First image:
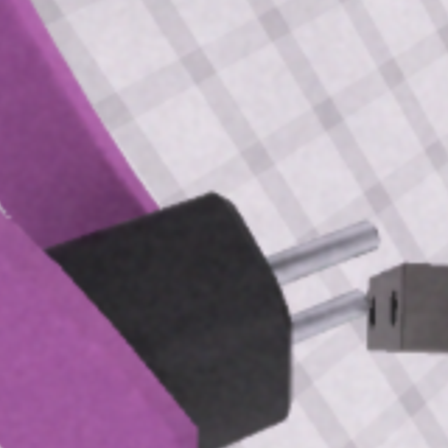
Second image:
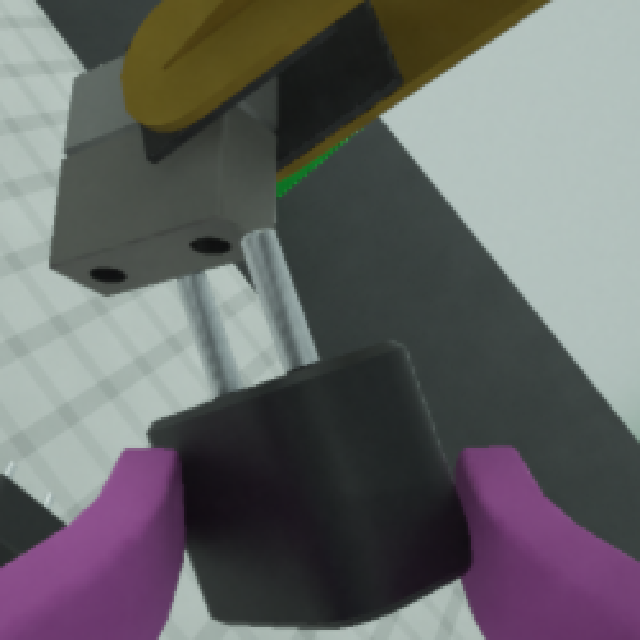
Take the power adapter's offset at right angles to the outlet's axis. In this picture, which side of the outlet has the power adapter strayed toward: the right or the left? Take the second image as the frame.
It has strayed toward the right.

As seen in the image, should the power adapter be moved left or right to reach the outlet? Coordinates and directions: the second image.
Left

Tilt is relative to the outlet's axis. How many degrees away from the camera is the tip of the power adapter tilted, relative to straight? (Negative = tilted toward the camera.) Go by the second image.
-15°

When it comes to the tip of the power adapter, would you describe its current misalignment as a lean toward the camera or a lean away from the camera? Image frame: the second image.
Toward

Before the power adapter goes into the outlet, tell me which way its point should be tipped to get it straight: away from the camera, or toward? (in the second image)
Away

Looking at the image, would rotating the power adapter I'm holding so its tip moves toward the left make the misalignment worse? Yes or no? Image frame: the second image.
Yes

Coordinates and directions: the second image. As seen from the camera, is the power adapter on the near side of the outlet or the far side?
near

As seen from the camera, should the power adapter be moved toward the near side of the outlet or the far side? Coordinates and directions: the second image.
far
